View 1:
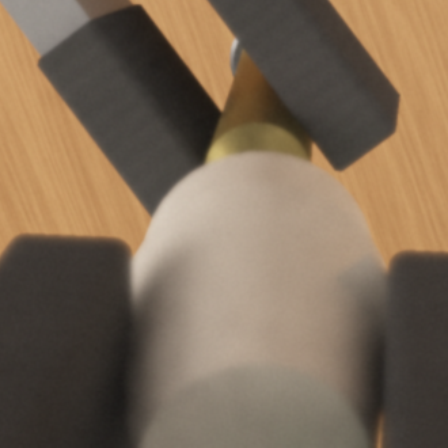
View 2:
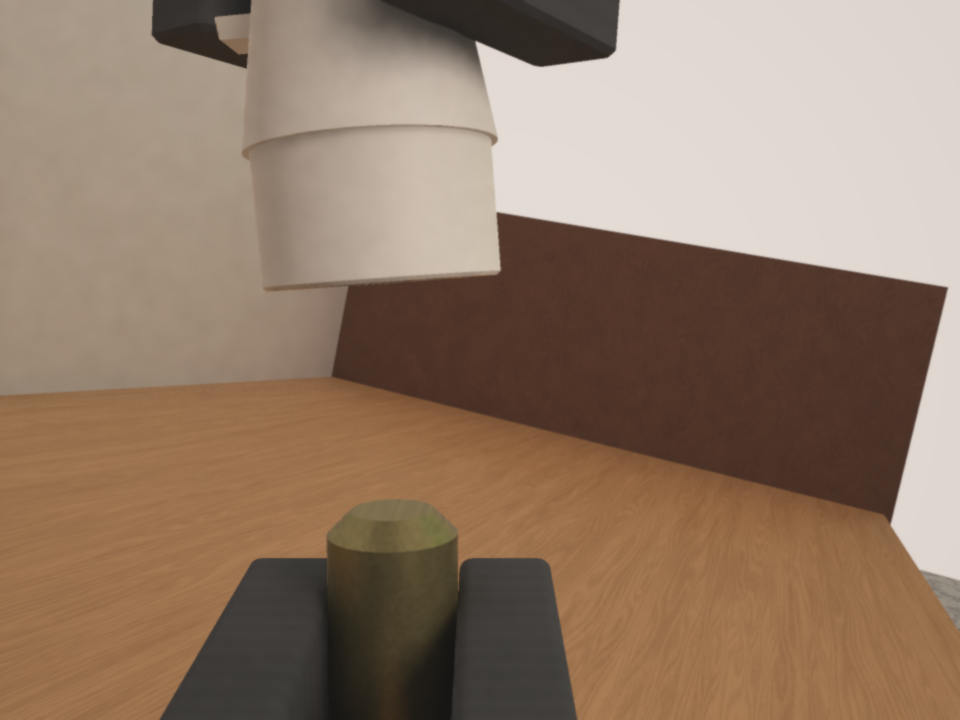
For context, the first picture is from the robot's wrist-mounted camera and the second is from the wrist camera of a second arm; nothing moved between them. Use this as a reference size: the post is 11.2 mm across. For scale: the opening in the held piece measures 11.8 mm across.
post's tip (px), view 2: (392, 509)
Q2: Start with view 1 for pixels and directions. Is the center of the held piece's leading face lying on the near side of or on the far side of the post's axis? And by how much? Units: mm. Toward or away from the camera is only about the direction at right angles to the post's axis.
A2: far side, 0.4 mm
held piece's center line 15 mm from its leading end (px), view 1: (257, 336)
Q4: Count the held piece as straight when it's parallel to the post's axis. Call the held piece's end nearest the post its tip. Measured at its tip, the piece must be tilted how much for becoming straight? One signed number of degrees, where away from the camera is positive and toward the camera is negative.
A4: -3°
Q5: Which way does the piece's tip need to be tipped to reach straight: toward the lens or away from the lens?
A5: Toward the lens, by 3°.
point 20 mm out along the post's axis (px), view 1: (241, 259)
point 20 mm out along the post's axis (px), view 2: (390, 274)
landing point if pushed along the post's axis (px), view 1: (270, 186)
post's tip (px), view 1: (256, 180)
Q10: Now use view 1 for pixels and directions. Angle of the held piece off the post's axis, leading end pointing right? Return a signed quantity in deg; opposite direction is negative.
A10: -3
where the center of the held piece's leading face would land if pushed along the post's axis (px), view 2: (385, 505)
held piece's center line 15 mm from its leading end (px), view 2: (368, 103)
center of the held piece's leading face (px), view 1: (258, 263)
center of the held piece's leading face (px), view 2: (383, 282)
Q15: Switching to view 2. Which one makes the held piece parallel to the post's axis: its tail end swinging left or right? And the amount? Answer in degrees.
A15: right, 4°
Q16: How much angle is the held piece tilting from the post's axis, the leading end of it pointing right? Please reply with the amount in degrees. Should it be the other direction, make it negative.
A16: 4
